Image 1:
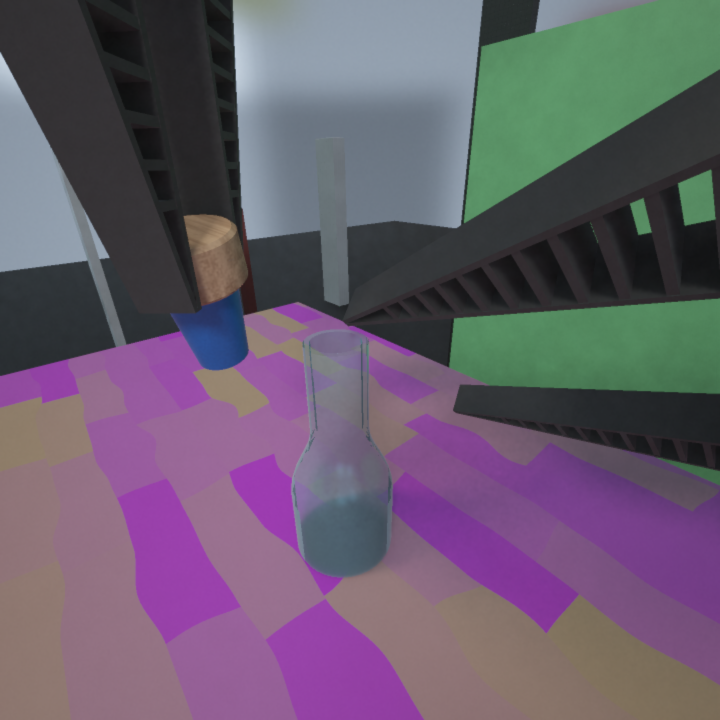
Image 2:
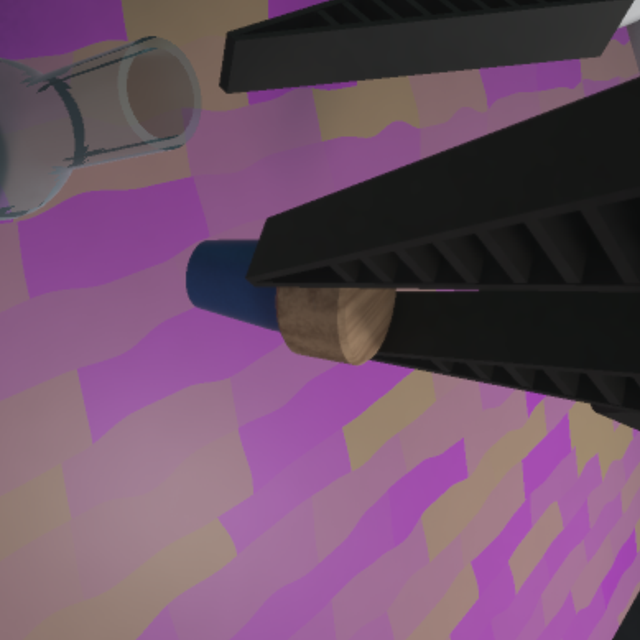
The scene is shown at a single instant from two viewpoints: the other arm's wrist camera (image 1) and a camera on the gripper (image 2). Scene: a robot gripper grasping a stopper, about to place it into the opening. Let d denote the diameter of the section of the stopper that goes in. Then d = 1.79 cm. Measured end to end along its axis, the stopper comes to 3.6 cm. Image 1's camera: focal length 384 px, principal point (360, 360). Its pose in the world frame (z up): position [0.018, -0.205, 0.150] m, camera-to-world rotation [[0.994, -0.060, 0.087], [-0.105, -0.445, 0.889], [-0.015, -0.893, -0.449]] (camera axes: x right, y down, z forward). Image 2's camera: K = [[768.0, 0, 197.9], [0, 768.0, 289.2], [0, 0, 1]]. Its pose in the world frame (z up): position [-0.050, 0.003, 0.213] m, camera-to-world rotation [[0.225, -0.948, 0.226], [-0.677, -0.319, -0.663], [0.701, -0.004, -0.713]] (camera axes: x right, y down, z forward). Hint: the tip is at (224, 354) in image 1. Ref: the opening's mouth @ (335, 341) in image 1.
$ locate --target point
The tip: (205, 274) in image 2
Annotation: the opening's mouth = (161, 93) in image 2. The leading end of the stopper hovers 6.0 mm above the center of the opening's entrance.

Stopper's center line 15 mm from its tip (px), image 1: (208, 310)
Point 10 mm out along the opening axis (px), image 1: (334, 314)
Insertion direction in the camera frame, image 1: [0.01, 0.89, 0.45]
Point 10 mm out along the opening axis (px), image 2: (195, 84)
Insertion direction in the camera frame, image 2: [-0.70, 0.00, 0.71]
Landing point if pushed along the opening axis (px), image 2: (185, 275)
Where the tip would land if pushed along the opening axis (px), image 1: (227, 372)
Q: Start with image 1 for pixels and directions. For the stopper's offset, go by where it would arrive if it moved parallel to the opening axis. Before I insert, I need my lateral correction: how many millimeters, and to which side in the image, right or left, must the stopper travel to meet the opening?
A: 34.8 mm, right
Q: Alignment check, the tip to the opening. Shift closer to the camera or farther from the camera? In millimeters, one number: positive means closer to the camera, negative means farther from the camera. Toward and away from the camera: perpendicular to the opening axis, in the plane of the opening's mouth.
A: -14.2
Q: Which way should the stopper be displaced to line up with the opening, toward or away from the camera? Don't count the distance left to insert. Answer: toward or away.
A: away
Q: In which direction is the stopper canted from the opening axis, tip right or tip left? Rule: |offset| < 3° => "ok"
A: Right
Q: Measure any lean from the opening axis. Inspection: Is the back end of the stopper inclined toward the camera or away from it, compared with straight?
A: The back end is inclined 12° toward the camera.
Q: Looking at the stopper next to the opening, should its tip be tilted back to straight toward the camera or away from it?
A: Its tip should be tilted back toward the camera.
